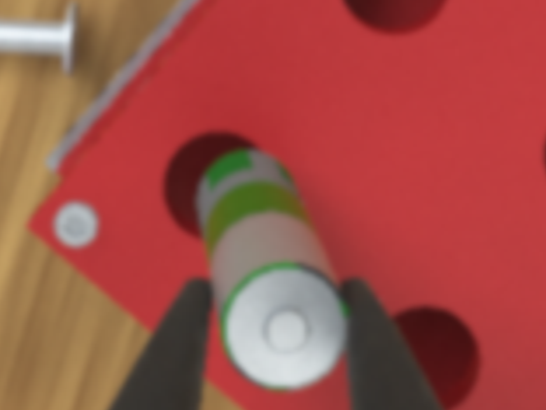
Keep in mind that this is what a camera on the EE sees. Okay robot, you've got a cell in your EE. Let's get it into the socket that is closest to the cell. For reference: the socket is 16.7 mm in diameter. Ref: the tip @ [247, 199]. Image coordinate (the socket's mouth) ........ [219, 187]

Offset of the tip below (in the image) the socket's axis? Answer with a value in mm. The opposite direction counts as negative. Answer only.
-0.1

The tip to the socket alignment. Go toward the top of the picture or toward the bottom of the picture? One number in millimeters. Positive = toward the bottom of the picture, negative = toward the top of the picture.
0.1

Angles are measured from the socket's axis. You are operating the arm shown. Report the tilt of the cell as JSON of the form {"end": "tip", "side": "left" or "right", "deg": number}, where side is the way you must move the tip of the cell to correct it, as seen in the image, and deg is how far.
{"end": "tip", "side": "right", "deg": 5}

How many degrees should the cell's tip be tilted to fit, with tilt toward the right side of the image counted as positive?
5°

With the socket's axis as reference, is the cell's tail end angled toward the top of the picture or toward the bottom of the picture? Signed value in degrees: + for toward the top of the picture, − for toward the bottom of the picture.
-1
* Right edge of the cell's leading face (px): [296, 197]
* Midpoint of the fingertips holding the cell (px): [276, 292]
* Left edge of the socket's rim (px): [162, 187]
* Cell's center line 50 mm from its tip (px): [285, 327]
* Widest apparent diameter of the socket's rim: 113 px
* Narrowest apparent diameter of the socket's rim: 111 px
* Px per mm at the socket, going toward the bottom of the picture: 6.7
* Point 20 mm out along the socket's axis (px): [216, 226]

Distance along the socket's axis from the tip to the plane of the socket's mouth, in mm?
Hard to tell from nearly end-on: about 0 to 20 mm. A look from the side would settle it.
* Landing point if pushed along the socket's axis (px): [247, 186]
